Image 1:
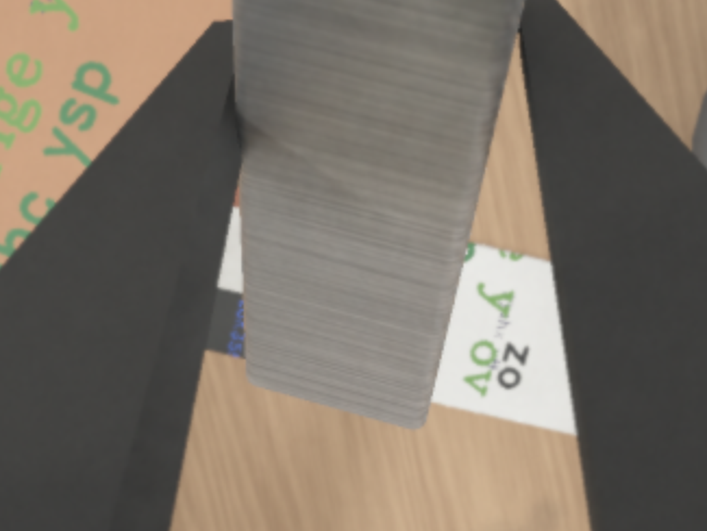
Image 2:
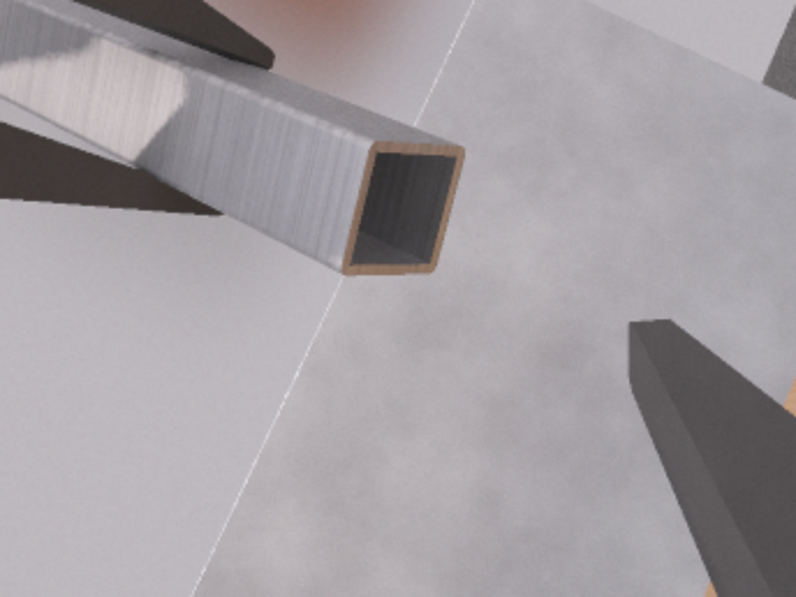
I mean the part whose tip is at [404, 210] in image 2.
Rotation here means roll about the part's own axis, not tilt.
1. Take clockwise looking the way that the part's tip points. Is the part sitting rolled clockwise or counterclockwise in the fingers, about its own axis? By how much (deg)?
16° clockwise
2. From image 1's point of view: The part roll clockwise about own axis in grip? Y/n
Yes
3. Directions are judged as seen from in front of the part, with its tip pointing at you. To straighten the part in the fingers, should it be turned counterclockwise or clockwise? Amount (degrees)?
16° clockwise
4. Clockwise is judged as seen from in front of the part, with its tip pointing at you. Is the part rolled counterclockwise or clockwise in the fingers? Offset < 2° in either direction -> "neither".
Counterclockwise
